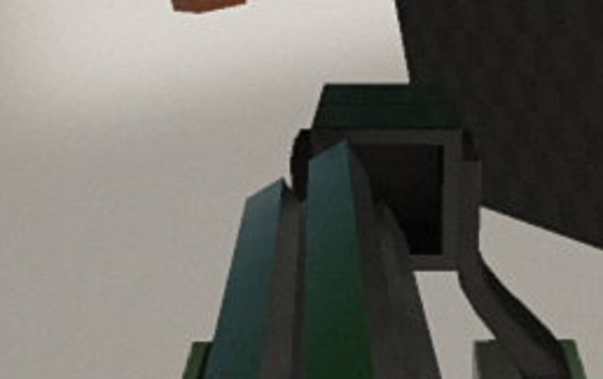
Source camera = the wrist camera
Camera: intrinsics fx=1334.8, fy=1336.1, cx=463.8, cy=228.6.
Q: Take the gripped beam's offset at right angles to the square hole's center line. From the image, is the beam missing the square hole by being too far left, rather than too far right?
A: Yes
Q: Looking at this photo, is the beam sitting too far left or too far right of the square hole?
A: It's sitting too far left.
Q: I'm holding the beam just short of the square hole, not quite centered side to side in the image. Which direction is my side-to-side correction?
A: Rightward.
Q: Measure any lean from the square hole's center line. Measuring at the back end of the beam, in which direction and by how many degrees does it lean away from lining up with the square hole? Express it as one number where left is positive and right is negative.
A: -3°
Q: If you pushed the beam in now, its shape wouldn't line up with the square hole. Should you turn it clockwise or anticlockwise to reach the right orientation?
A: Turn it clockwise.
